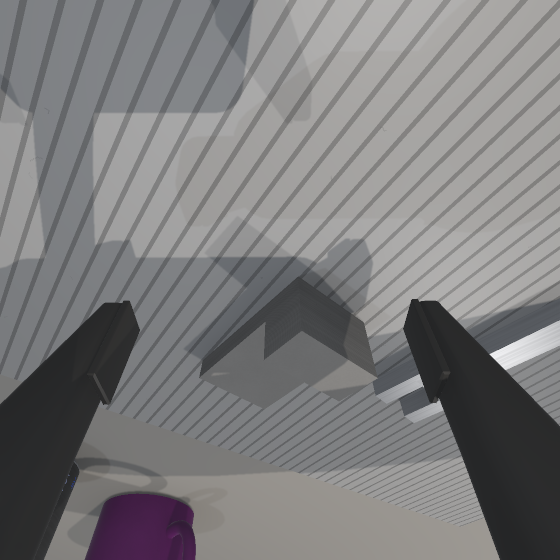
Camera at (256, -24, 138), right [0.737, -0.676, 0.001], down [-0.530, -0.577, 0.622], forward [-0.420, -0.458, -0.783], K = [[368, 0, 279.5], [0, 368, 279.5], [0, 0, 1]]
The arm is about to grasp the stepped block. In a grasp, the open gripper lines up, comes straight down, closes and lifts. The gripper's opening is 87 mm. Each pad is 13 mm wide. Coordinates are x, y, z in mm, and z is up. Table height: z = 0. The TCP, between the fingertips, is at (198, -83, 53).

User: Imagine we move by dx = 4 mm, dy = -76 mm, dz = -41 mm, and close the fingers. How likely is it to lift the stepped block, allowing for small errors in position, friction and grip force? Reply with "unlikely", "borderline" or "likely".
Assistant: unlikely

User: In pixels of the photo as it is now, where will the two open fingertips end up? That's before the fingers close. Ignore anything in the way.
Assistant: (295, 334) and (471, 333)
